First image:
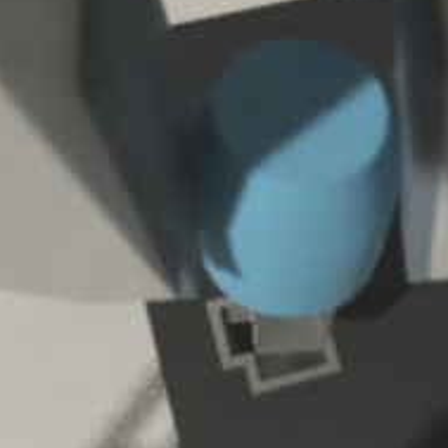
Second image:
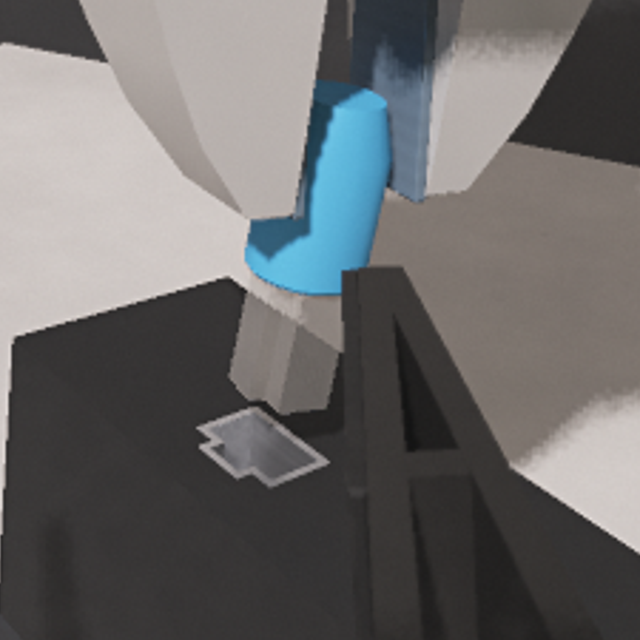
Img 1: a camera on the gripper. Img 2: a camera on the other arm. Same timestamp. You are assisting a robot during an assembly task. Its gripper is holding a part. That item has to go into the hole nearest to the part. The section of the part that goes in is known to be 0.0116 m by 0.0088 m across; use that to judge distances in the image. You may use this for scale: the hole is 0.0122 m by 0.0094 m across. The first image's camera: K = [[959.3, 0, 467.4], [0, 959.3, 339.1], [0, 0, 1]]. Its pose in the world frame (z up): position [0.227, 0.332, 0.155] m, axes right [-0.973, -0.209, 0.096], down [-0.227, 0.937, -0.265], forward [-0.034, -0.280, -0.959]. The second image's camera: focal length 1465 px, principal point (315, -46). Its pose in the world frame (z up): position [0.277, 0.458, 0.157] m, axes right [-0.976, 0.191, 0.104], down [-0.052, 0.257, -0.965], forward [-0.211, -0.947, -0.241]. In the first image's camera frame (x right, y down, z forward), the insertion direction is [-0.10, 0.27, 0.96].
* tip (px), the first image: (286, 295)
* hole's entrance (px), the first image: (279, 318)
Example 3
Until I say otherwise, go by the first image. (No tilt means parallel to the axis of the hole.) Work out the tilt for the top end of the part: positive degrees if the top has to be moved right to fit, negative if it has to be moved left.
-6°
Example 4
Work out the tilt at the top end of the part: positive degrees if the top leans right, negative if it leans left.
+6°
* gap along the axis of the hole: 7 mm
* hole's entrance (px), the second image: (262, 445)
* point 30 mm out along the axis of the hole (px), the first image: (242, 203)
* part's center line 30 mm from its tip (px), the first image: (297, 159)
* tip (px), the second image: (278, 387)
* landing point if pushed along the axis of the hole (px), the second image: (272, 442)
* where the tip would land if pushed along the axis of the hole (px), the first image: (292, 317)
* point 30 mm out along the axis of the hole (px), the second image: (287, 213)
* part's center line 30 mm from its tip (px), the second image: (329, 150)
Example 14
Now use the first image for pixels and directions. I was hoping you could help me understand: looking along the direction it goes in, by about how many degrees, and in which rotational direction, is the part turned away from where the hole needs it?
11° clockwise
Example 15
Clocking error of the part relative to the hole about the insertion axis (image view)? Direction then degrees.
CW 11 deg
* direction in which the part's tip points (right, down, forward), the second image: [-0.20, 0.96, 0.19]
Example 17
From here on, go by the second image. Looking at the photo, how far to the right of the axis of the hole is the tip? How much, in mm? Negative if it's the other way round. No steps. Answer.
1
